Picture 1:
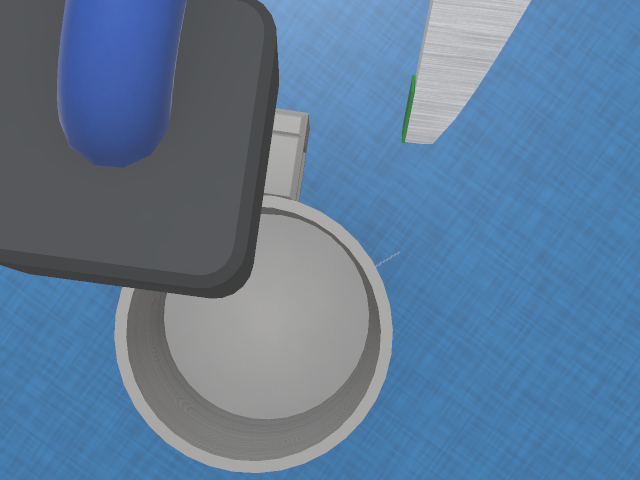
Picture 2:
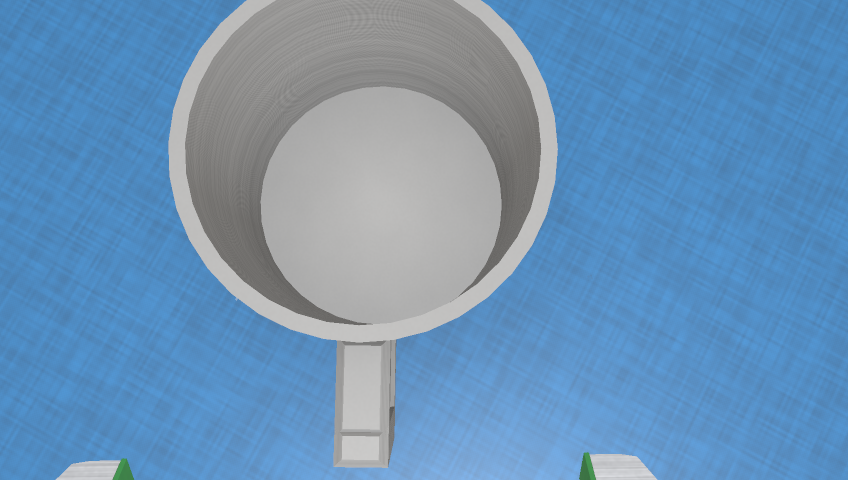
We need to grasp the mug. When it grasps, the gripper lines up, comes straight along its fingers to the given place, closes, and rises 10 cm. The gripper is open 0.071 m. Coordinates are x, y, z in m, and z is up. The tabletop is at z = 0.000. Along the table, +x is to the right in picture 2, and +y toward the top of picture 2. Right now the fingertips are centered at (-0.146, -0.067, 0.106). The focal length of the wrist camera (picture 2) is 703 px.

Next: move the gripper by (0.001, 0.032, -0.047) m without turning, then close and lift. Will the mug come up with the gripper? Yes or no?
Yes

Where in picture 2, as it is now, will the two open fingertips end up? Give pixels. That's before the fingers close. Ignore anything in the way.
(224, 283) and (533, 279)

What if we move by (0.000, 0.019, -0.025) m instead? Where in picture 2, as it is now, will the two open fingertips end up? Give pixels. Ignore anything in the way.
(188, 345) and (549, 341)

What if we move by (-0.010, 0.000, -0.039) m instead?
(157, 432) and (491, 428)
